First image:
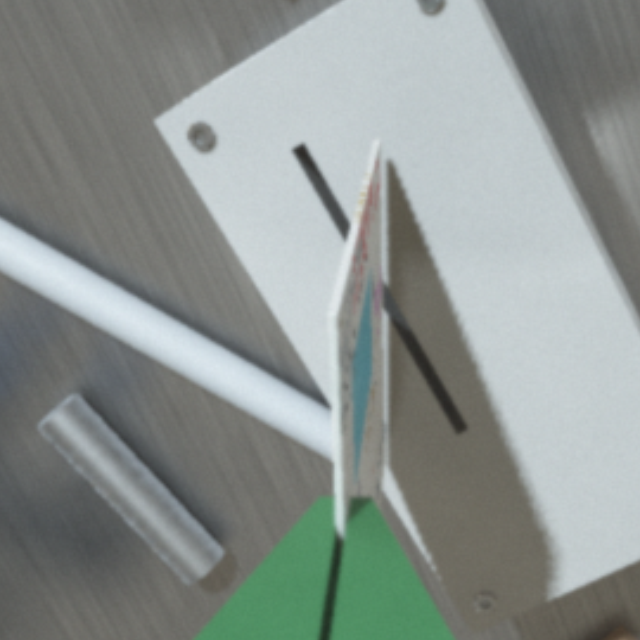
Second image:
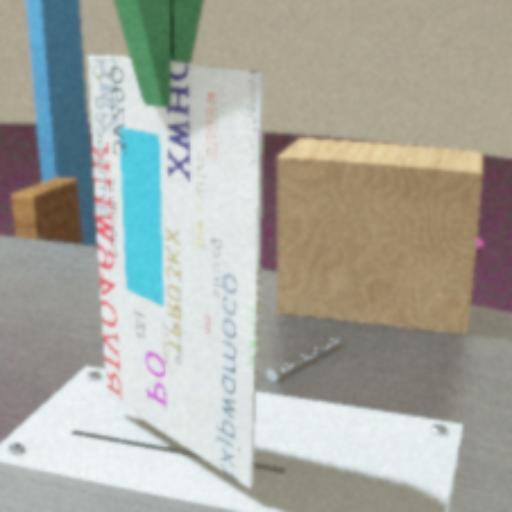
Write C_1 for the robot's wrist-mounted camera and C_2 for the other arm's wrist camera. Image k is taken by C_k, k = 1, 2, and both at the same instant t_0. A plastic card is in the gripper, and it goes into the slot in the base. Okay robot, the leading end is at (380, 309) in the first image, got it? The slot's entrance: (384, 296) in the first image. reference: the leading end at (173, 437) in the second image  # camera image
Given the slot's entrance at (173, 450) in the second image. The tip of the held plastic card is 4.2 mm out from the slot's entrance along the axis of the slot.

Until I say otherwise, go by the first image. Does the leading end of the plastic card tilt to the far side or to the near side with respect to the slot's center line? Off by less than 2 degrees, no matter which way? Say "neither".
neither
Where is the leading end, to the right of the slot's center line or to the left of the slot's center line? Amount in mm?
0.2 mm left
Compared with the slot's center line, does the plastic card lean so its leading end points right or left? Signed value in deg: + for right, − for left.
-1
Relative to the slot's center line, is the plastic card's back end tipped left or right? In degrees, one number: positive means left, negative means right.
-1
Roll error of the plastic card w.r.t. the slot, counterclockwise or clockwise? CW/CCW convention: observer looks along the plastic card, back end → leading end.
clockwise
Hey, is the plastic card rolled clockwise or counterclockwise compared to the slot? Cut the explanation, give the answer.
clockwise
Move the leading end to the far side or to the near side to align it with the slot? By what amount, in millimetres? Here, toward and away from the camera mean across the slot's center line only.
1.1 mm to the near side
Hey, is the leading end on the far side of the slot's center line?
yes
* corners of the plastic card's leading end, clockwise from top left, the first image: (374, 149), (380, 149), (385, 452), (379, 452)
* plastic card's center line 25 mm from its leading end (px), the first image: (372, 362)
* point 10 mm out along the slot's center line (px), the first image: (380, 313)
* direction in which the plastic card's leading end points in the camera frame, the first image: [0.03, -0.47, 0.88]
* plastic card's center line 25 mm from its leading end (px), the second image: (171, 341)
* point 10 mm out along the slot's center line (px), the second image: (171, 414)
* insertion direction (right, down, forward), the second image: [0.04, 0.86, 0.50]
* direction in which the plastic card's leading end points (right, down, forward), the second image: [0.01, 0.86, 0.51]
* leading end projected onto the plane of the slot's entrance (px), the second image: (174, 453)
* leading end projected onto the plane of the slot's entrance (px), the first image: (381, 302)
